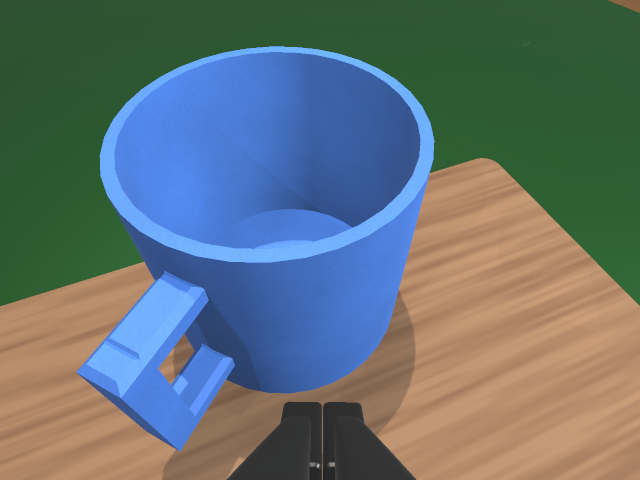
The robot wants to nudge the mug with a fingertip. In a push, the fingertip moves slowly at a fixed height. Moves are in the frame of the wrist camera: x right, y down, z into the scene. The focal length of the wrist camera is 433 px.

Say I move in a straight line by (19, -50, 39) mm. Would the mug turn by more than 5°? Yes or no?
Yes

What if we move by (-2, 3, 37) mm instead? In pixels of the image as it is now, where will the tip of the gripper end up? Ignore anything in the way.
(316, 394)

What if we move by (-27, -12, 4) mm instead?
(217, 383)

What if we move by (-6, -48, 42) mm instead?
(303, 242)

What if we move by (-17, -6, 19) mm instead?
(262, 384)
